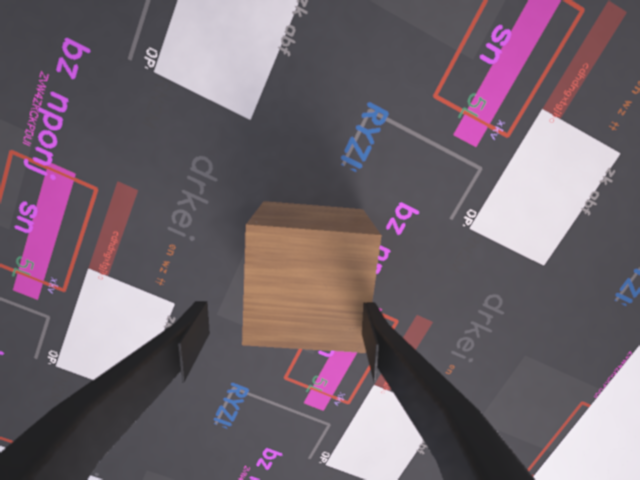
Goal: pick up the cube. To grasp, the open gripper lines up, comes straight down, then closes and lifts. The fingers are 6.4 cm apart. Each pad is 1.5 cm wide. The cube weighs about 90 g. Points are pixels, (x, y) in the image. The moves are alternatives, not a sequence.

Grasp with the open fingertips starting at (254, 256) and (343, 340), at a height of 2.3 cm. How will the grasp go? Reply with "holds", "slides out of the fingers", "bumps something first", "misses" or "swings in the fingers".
bumps something first

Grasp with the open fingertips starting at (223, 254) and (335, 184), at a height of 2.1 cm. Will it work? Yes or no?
No

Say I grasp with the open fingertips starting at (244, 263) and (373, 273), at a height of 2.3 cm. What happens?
It's held firmly, and lifts cleanly.
